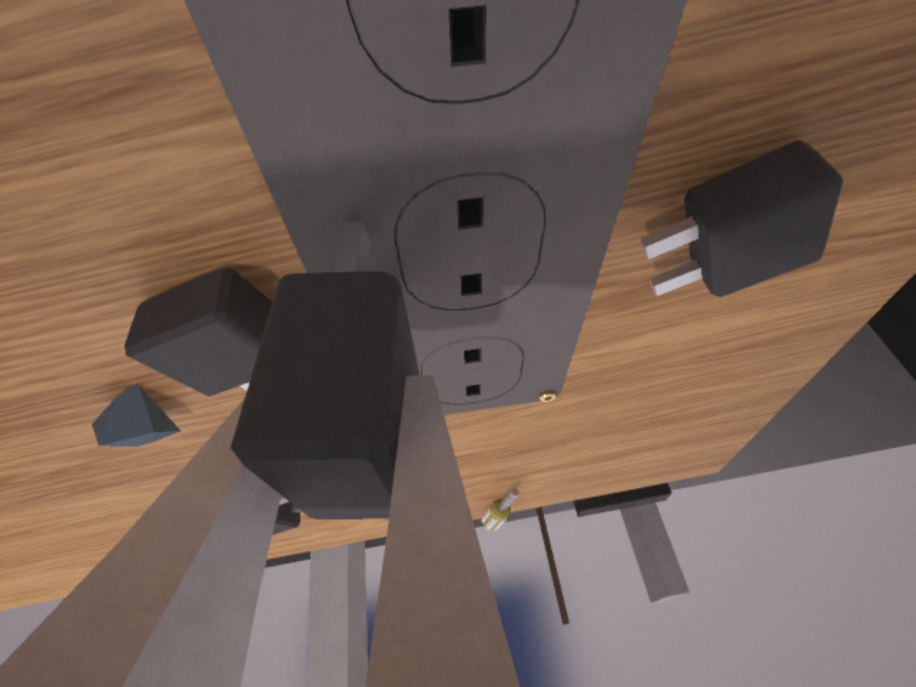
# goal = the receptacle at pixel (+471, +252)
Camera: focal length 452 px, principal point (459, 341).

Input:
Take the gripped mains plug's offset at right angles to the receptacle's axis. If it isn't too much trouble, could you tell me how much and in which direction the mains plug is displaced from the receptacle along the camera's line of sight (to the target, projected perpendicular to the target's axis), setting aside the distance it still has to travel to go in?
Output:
1 mm away from the camera
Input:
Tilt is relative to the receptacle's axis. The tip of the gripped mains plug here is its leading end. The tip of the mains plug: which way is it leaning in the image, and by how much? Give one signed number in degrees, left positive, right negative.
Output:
-8°
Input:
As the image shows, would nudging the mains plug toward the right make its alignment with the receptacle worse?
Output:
No
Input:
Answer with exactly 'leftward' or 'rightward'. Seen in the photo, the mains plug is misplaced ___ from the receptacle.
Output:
leftward
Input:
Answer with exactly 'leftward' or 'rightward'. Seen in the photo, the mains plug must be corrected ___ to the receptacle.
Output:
rightward
